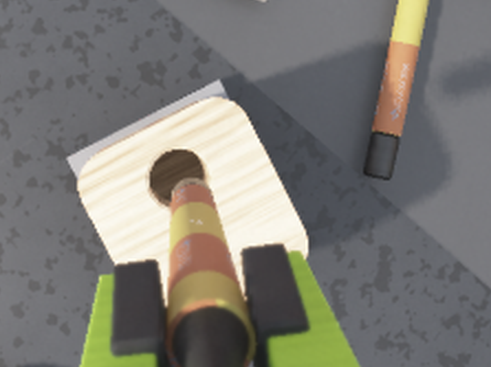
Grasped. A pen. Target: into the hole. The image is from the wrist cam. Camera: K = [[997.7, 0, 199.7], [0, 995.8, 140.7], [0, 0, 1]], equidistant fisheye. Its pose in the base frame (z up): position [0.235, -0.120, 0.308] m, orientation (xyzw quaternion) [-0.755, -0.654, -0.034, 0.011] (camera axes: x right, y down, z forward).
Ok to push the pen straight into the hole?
No. Tilt the pen's rear end 2° to the right and 2° toward the top of the picture, pivoting on its leading end. Shift the pen 2.2 mm toward the top of the picture. Then guide it straight in.

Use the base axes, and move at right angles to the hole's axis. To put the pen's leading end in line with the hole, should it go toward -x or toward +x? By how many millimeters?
-x, 2.3 mm

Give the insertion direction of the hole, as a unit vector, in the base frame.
[0.00, 0.00, -1.00]

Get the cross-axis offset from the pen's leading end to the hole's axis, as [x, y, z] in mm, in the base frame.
[-2.3, -1.0, 0.0]

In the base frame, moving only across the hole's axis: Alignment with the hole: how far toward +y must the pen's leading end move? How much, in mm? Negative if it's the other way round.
-1.0

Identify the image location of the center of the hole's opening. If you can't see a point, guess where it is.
(179, 179)

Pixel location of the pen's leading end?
(191, 197)

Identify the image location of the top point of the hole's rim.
(179, 148)

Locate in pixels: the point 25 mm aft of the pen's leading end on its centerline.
(194, 213)

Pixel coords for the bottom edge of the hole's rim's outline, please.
(179, 209)

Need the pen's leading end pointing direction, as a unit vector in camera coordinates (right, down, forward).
[-0.02, -0.07, 1.00]

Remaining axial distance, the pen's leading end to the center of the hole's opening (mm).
Hard to tell from nearly end-on: probably 20 to 46 mm. A side view would settle it.

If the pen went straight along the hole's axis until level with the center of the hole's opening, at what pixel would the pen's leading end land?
(185, 187)

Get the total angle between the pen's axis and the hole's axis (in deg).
3°
